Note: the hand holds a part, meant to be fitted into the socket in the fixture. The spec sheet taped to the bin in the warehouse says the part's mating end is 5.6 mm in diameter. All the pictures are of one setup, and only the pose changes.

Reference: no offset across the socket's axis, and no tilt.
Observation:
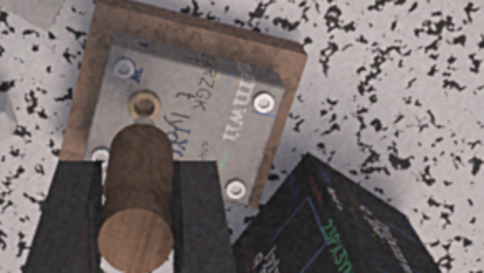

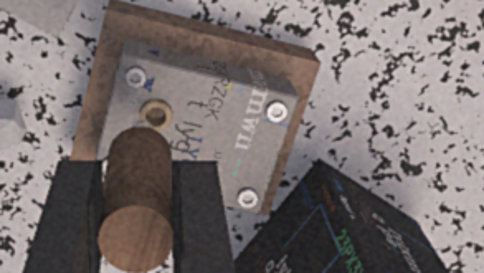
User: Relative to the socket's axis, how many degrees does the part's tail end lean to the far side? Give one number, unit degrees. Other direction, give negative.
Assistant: -3

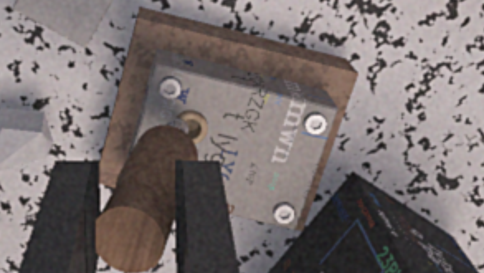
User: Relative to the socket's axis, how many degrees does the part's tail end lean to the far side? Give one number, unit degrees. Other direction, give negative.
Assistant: -2
